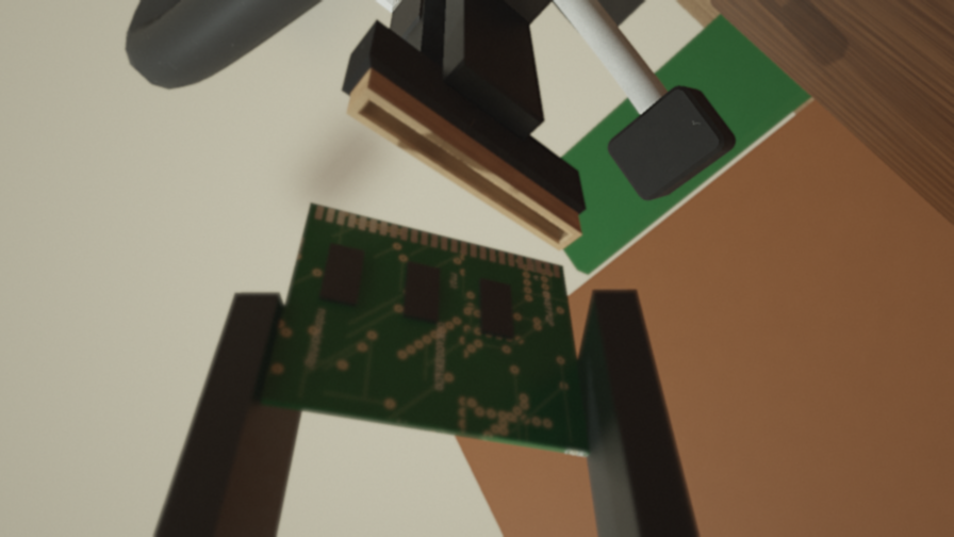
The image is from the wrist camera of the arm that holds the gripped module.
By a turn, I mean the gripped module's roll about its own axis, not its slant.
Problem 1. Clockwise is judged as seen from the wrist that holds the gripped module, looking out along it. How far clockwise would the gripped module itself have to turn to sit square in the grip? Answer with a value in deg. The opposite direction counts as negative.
-20
